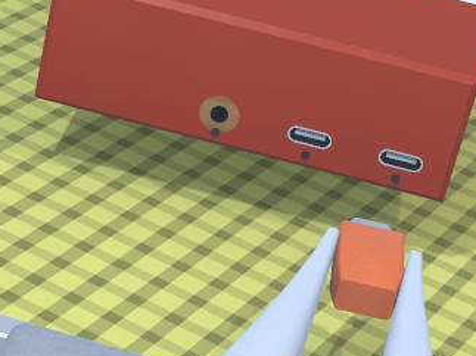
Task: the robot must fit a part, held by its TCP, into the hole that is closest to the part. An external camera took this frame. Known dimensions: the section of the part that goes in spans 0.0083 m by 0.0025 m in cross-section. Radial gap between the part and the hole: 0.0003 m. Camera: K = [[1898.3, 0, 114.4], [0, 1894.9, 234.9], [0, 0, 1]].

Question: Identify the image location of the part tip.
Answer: [370, 225]

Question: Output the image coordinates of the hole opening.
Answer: [400, 160]

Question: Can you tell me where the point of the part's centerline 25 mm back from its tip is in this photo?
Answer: [365, 288]

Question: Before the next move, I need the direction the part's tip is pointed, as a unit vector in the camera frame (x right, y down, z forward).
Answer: [0.15, -0.48, 0.86]

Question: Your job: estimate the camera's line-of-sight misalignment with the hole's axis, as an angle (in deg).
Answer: 26 degrees

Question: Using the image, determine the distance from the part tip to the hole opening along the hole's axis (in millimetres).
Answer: 31 mm

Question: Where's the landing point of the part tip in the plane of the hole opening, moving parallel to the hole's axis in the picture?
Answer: [382, 158]

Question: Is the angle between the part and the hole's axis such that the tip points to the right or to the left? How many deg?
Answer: left, 3 degrees

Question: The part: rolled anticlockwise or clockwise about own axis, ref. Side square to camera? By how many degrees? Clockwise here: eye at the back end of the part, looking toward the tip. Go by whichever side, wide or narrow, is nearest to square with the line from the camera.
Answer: clockwise, 10 degrees

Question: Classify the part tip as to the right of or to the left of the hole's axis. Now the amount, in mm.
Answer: left, 4 mm
